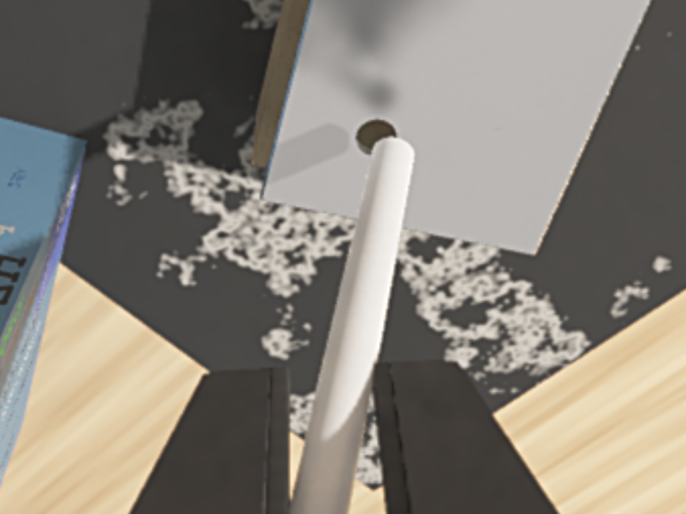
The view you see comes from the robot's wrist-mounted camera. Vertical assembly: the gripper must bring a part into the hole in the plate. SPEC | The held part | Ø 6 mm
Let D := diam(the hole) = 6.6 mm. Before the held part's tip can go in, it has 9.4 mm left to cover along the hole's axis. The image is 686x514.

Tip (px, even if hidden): (393, 150)
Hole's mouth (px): (376, 137)
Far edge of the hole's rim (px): (379, 155)
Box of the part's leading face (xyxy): [378, 138, 409, 161]
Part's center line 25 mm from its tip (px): (367, 275)
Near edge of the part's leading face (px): (391, 138)
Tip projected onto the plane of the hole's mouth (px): (388, 121)

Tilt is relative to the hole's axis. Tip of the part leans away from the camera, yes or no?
No

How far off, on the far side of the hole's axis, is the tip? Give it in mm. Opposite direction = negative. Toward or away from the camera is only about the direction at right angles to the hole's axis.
-2.5

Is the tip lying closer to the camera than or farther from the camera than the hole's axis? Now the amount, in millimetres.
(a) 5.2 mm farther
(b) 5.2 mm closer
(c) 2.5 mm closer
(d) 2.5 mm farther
c
